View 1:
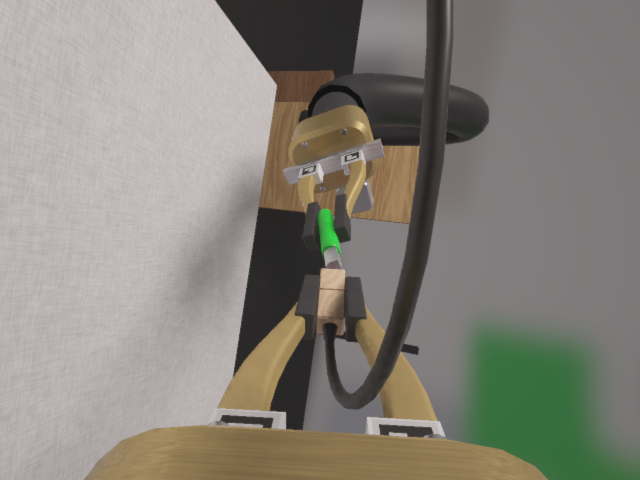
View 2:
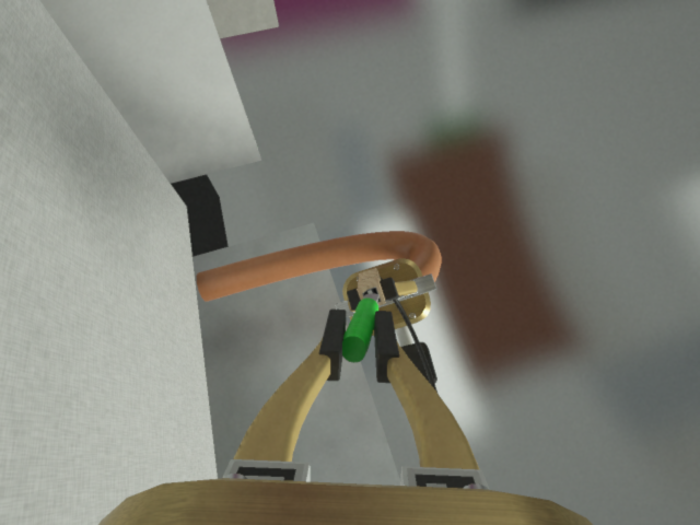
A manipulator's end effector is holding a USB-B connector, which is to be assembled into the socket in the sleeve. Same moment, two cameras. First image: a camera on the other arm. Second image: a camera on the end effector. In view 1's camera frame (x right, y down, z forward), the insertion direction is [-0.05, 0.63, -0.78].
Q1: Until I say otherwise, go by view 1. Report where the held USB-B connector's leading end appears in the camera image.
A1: (333, 267)

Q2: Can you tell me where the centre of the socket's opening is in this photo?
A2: (332, 278)

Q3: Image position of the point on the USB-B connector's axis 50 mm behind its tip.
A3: (325, 217)

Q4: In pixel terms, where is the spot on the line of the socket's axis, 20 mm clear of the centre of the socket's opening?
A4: (333, 252)

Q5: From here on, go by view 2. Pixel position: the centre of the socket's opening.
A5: (371, 296)

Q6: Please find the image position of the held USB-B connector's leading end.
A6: (371, 300)

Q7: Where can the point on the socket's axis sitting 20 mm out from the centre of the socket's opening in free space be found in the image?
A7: (372, 311)

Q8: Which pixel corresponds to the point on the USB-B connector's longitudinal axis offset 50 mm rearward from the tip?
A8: (354, 346)

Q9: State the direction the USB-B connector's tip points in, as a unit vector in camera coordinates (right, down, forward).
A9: [0.17, -0.24, 0.95]

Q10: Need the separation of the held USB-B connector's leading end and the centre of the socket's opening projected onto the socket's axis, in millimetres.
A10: 9.1 mm

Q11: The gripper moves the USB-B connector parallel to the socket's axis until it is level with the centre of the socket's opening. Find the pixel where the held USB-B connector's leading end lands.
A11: (371, 294)

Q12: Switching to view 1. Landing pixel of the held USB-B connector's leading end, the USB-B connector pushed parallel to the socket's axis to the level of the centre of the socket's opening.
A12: (333, 279)

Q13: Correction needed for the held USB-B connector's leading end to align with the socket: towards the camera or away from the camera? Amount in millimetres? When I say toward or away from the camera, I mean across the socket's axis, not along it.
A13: towards, 1.1 mm

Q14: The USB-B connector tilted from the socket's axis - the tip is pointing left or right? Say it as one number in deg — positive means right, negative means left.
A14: 8

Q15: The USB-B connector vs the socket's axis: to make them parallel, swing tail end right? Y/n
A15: yes

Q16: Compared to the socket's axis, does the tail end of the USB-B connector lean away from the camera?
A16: yes

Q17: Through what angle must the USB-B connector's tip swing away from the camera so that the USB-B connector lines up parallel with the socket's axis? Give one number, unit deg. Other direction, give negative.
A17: 3

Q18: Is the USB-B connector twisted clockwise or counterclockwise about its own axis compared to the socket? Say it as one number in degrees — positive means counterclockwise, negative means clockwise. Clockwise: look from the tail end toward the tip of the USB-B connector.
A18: -21

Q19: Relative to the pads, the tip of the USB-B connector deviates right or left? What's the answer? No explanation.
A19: right

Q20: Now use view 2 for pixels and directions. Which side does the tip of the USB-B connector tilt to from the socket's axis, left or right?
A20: right

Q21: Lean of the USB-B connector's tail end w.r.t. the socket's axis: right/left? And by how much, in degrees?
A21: left, 8 degrees

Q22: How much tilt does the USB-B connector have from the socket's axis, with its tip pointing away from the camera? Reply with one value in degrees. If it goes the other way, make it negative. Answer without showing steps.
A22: 1
